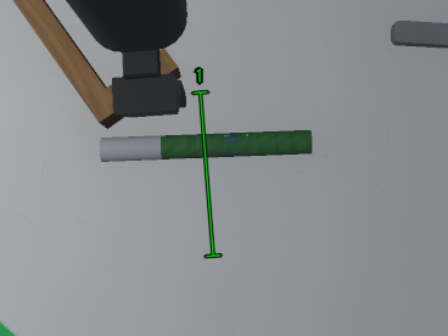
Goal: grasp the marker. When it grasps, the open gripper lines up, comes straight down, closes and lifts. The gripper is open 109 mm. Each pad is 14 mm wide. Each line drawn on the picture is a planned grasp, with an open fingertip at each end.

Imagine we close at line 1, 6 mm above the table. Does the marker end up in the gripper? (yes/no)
yes
